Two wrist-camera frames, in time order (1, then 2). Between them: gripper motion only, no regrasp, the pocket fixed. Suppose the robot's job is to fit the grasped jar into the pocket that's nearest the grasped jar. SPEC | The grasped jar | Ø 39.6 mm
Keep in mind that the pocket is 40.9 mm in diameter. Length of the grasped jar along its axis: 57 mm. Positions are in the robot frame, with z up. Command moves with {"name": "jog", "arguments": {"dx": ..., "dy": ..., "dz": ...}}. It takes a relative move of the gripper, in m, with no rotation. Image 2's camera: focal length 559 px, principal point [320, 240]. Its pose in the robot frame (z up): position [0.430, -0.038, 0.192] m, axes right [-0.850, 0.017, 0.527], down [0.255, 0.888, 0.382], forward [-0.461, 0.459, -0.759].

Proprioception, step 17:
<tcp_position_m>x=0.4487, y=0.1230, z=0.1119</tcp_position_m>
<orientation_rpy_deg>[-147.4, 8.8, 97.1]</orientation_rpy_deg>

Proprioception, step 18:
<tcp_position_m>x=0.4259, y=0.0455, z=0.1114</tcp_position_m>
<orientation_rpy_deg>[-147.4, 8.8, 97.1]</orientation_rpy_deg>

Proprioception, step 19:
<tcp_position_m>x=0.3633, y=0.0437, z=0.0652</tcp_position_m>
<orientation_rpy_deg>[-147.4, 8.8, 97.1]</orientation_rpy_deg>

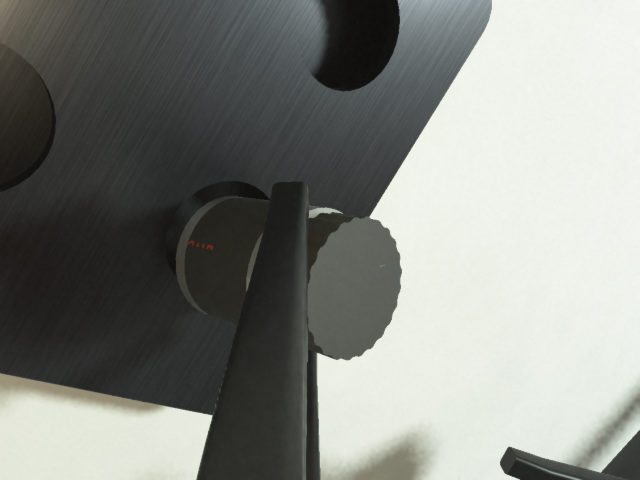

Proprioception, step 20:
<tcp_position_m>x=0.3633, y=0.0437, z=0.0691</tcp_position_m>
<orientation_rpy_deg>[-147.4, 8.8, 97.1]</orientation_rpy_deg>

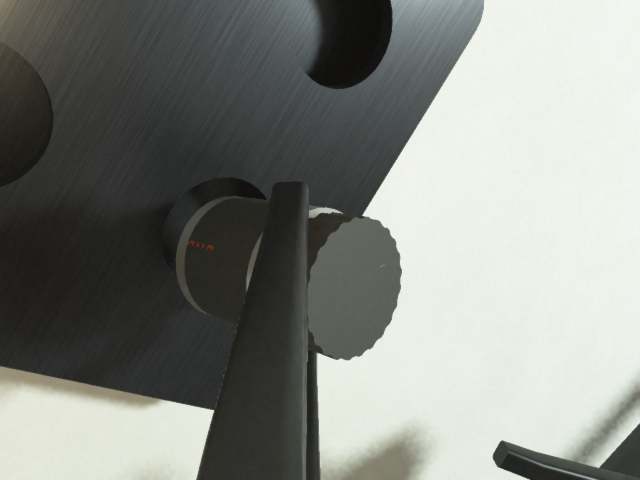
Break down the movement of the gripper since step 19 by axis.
x=0.0000, y=0.0000, z=0.0039
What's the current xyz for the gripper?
x=0.3633, y=0.0437, z=0.0691
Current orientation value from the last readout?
[-147.4, 8.8, 97.1]
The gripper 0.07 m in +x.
{"name": "jog", "arguments": {"dx": 0.0700, "dy": 0.0000, "dz": 0.0000}}
